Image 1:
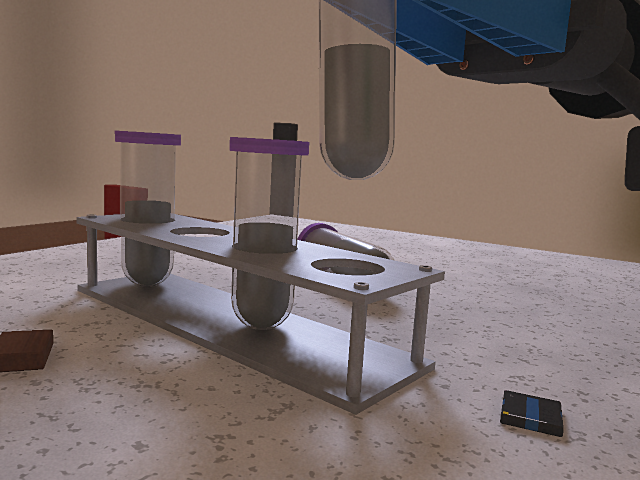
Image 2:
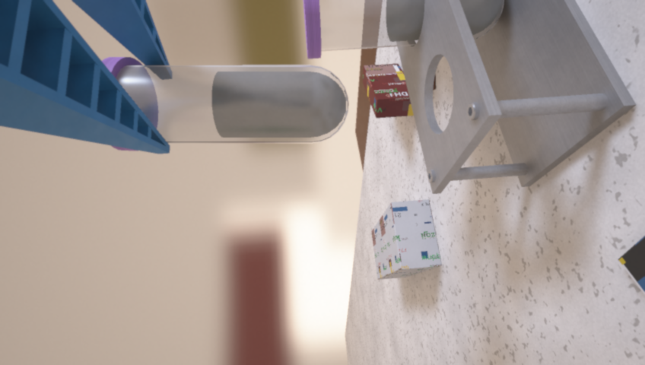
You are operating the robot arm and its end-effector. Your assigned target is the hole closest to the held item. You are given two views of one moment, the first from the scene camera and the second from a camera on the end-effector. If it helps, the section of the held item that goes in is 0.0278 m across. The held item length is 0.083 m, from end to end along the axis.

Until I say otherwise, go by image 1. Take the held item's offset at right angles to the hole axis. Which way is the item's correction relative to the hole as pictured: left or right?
Left
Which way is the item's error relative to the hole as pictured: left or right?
Right
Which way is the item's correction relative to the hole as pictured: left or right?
Left
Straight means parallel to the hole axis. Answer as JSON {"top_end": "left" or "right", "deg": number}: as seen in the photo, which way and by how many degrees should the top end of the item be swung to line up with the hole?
{"top_end": "right", "deg": 4.0}
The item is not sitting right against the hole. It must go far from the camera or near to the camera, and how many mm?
Far from the camera, by 1.1 mm.
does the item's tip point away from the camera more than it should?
no
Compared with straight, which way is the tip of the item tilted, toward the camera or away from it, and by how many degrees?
Toward the camera, 2.9°
